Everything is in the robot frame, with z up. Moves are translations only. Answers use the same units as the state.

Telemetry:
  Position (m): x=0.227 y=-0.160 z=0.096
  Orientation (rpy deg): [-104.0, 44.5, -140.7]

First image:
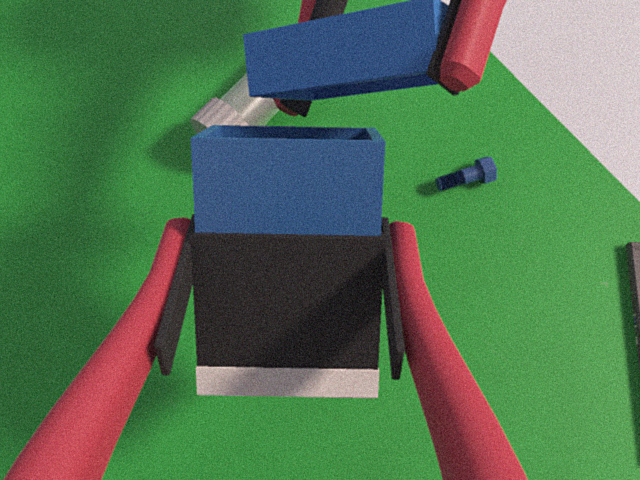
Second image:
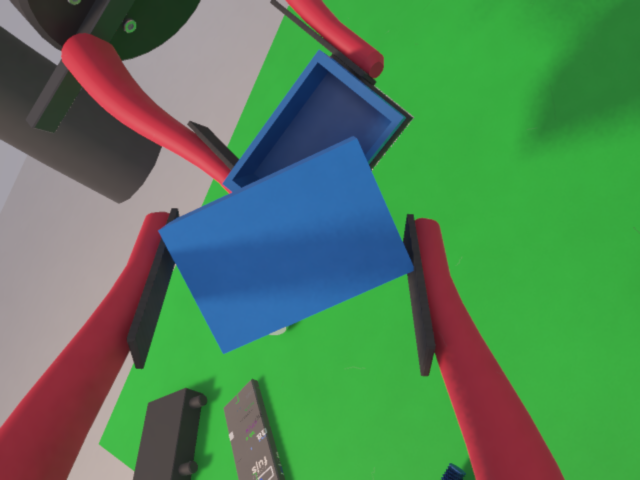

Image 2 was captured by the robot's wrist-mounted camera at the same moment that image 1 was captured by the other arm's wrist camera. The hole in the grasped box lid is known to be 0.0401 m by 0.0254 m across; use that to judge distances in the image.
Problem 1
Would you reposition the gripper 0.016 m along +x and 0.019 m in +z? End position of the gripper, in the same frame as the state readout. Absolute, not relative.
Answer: x=0.243 y=-0.160 z=0.115
